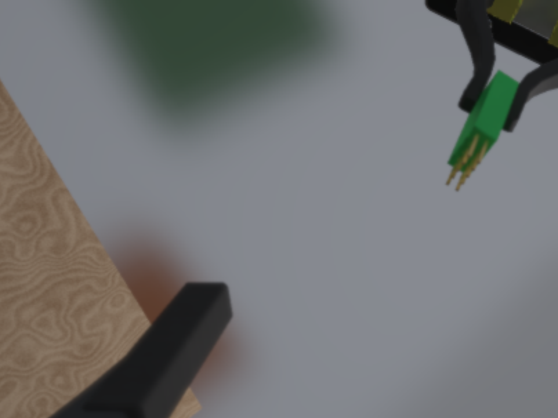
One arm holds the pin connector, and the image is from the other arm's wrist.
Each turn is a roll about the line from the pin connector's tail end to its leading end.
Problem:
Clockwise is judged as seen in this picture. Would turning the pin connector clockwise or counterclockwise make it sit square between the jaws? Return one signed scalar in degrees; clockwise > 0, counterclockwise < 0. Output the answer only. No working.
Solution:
-9
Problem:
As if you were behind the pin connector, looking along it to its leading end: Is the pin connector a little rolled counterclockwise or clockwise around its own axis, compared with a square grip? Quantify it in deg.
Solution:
Counterclockwise, 9°
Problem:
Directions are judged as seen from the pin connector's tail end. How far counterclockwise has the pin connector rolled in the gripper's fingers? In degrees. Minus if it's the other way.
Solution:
9
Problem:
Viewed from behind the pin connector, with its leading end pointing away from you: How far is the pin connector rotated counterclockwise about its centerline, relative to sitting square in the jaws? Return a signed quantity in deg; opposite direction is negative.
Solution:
9
